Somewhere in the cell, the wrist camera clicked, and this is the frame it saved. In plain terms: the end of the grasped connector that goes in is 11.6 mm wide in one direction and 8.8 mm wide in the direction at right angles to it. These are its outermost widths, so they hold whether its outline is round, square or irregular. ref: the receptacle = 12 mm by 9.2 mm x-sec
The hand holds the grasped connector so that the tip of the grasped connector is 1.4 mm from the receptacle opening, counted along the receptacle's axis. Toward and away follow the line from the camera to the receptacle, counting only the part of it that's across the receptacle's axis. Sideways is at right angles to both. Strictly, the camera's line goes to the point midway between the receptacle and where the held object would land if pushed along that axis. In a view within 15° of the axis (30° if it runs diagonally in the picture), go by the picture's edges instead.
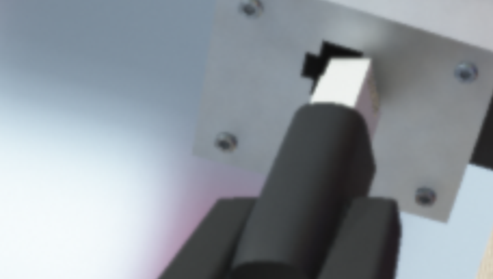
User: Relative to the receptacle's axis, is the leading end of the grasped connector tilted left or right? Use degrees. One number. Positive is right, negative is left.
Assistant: -1
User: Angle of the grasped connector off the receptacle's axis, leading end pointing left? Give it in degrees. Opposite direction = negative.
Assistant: 1
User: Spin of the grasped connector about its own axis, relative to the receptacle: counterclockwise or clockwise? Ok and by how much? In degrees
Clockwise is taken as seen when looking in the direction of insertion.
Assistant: 21 deg counterclockwise
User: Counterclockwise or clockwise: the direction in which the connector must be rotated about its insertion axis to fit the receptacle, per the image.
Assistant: clockwise
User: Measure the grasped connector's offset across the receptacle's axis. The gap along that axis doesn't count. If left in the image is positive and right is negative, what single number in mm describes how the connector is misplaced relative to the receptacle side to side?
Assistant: -4.0 mm
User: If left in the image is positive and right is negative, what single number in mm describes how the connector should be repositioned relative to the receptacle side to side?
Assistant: +4.0 mm
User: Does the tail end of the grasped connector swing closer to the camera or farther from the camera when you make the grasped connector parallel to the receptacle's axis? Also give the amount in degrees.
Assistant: 3 deg closer
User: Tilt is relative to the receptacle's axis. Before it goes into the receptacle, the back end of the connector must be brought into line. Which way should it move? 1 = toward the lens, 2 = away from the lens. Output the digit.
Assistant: 1
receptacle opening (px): [336, 73]
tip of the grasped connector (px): [357, 86]
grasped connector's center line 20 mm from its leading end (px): [328, 163]
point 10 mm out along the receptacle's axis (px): [321, 107]
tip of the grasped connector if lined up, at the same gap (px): [334, 78]
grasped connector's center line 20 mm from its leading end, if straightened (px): [327, 158]
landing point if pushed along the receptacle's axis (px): [358, 81]
